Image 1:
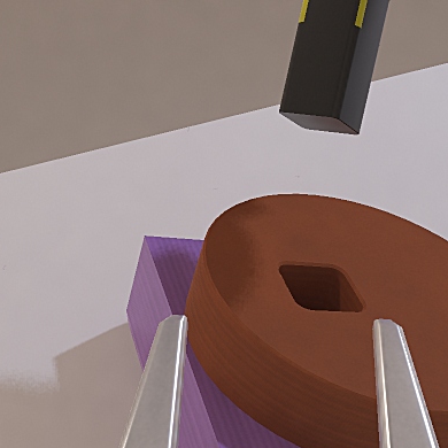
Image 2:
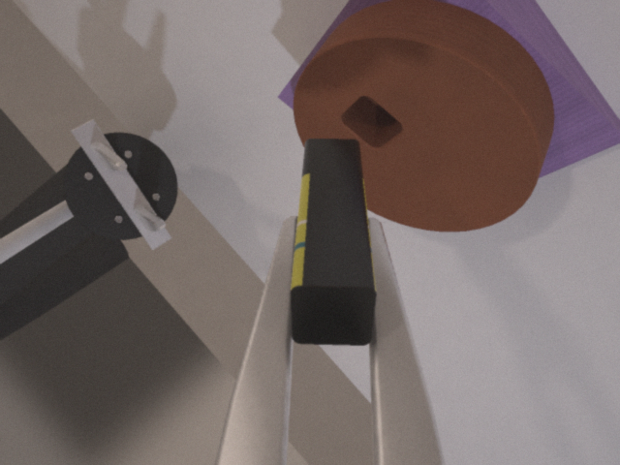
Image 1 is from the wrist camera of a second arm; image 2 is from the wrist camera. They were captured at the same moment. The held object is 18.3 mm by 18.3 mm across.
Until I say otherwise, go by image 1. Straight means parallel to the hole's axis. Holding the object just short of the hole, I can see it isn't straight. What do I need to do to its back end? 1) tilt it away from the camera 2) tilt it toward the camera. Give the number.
2
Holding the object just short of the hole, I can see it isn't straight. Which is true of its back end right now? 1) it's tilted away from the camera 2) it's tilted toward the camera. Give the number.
1
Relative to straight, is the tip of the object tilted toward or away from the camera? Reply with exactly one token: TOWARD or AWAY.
TOWARD
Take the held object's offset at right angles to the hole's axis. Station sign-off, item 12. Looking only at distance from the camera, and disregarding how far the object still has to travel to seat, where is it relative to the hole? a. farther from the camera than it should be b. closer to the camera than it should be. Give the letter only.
a
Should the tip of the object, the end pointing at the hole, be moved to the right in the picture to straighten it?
No
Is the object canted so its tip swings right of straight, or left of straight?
Right
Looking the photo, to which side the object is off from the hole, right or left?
Left
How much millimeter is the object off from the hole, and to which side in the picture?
17.1 mm to the left
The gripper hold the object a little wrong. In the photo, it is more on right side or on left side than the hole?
Left side
